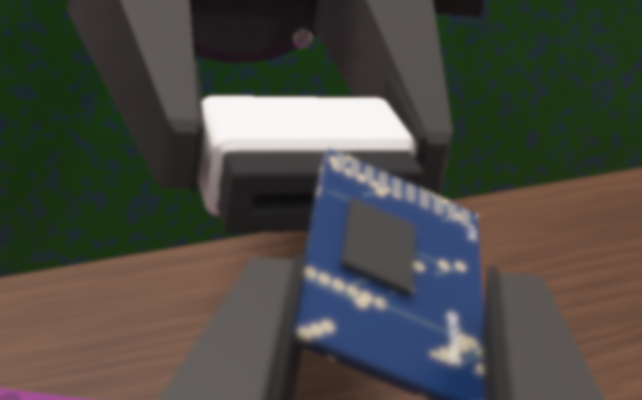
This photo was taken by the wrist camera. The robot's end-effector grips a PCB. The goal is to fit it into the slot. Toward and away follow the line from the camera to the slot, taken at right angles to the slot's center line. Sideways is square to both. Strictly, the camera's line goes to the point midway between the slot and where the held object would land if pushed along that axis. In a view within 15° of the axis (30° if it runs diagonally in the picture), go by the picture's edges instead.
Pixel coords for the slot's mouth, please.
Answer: (327, 202)
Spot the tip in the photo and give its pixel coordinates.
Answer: (400, 184)
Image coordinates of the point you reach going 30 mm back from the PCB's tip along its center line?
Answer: (391, 348)
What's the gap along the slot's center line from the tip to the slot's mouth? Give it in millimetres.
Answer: 19.3 mm
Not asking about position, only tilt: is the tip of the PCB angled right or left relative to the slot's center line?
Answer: Right
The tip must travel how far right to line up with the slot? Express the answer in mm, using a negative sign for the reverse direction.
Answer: -10.0
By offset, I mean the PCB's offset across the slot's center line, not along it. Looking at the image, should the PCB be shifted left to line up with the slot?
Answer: Yes
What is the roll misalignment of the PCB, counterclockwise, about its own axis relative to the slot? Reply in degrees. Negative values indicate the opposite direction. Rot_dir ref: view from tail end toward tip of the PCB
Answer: -16.1
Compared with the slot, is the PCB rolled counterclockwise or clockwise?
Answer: Clockwise
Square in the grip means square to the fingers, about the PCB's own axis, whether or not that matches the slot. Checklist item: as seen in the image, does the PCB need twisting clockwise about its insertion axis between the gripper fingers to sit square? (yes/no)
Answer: No
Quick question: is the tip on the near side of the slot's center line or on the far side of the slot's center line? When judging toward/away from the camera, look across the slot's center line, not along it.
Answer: Near side
